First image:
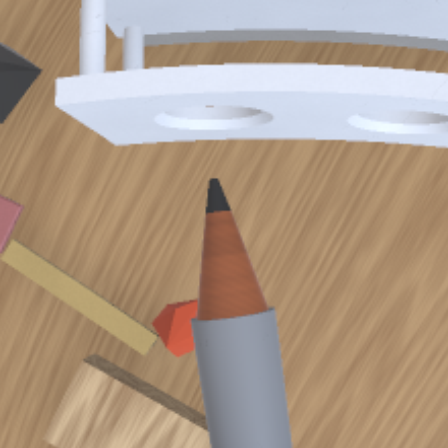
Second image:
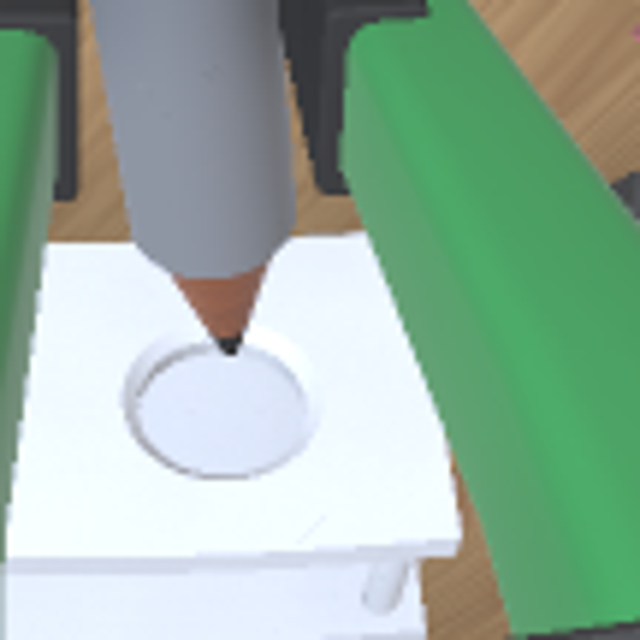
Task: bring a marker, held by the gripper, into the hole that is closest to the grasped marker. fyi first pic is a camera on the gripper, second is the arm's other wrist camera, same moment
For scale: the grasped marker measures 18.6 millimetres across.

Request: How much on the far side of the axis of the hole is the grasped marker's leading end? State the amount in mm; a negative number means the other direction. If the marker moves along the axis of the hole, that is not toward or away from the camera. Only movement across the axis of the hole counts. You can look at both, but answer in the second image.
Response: -1

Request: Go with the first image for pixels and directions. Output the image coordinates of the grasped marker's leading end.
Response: (213, 178)

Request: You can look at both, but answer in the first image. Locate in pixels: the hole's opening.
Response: (213, 118)

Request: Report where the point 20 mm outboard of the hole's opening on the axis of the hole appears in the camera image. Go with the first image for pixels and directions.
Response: (214, 206)

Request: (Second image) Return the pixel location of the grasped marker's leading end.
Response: (230, 350)

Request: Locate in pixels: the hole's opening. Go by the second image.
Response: (223, 398)

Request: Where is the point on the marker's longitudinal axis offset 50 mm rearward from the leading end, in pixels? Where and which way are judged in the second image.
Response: (198, 106)

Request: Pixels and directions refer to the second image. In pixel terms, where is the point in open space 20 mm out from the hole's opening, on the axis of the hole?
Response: (233, 320)

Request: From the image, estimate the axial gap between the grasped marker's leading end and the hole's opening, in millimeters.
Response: 14 mm

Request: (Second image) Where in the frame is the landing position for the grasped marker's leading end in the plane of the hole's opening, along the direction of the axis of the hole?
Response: (223, 403)

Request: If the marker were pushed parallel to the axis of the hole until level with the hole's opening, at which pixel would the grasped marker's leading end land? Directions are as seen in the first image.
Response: (213, 117)
